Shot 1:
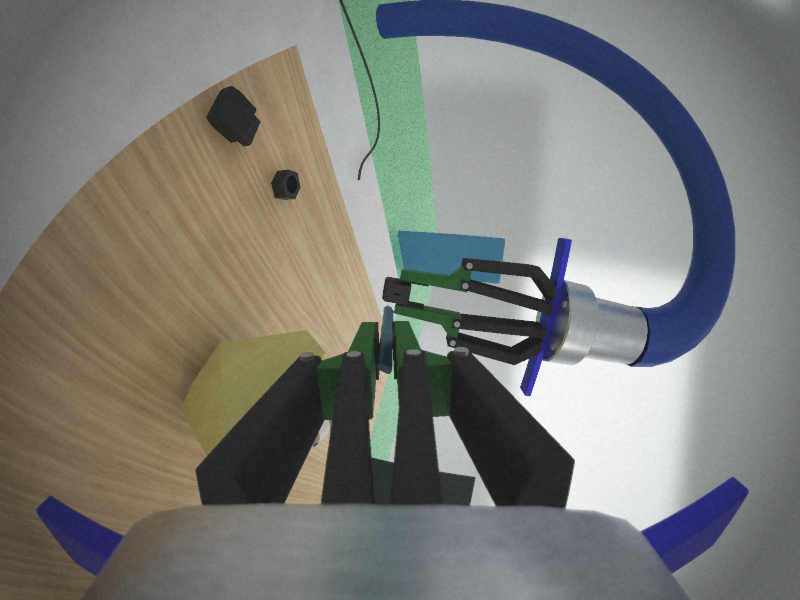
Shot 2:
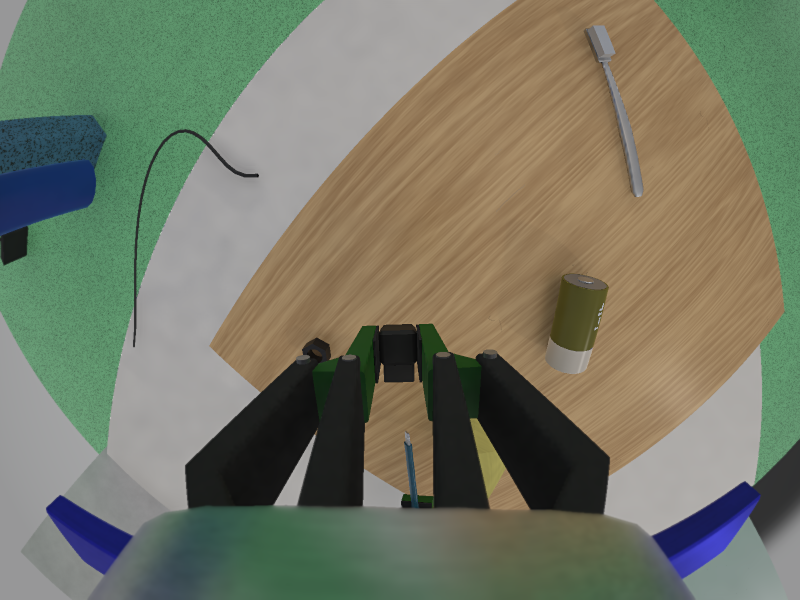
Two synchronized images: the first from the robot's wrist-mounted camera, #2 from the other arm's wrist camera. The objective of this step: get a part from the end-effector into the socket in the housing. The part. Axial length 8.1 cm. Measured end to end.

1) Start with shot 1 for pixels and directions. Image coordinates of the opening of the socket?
[397, 294]
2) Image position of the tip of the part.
[389, 306]
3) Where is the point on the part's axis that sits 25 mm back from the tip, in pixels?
[388, 320]
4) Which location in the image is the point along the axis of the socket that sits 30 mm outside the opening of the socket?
[398, 303]
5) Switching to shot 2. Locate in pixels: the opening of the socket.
[399, 376]
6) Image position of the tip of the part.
[406, 432]
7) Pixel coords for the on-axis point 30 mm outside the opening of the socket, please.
[401, 432]
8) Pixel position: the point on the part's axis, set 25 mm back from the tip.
[410, 469]
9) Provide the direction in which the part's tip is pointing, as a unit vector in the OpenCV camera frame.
[-0.10, -0.99, -0.09]
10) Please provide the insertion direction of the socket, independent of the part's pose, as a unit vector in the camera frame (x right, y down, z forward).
[-0.03, -1.00, -0.08]
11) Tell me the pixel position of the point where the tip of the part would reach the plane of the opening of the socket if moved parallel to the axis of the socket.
[404, 373]
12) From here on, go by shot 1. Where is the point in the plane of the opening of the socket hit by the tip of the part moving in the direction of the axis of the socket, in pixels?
[388, 296]
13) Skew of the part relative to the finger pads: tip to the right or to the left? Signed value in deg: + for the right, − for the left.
+2
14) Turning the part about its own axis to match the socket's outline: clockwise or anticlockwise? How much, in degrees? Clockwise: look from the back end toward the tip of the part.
Can't tell exactly from this view: somewhere between 10° anticlockwise and 46° anticlockwise. I'd look again from closer, or from another side.
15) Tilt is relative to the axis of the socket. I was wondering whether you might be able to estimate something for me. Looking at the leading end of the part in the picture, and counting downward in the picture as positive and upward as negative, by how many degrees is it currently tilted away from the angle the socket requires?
-4°
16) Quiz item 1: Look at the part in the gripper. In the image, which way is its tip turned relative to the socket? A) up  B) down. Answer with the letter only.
A
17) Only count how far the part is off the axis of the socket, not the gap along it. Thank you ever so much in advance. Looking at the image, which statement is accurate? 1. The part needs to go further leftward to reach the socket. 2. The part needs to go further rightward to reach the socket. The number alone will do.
2
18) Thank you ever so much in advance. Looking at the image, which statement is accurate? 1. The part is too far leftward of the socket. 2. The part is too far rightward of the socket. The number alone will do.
1
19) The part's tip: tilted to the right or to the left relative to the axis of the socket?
right
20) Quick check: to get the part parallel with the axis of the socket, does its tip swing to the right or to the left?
left
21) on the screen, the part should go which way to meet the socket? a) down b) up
b
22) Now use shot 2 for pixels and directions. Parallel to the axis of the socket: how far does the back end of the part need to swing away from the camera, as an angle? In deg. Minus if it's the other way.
-1
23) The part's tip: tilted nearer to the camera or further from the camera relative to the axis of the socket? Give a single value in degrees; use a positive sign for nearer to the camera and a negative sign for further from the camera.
+1
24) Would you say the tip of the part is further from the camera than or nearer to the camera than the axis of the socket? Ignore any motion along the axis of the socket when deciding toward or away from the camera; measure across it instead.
further
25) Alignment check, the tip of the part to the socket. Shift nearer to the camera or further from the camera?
nearer
